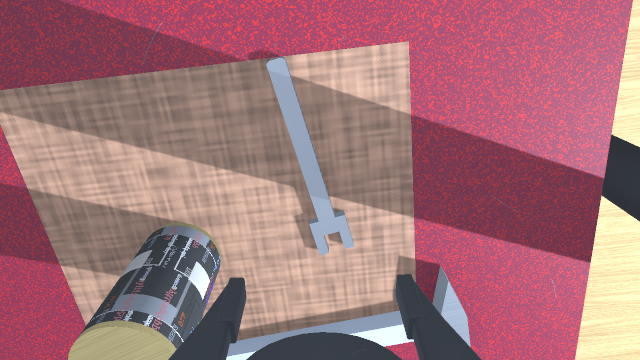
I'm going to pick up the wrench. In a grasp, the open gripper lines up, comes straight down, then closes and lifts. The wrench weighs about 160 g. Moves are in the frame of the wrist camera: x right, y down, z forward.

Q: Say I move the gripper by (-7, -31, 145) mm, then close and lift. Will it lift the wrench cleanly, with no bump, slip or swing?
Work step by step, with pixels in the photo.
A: Open fingertips: (269, 203) and (355, 201)
Their height above the table: 4 mm
Way in: clear.
The fingers overlap it by 4 mm from their tips.
Width at the pads: 15 mm
Once gripped, the pads press on it head-on.
Weight: about 160 g
Center of mass: (311, 171), 28 mm horizontally from the middle of where it's gripped
The pads can hold that.
Answer: Yes.
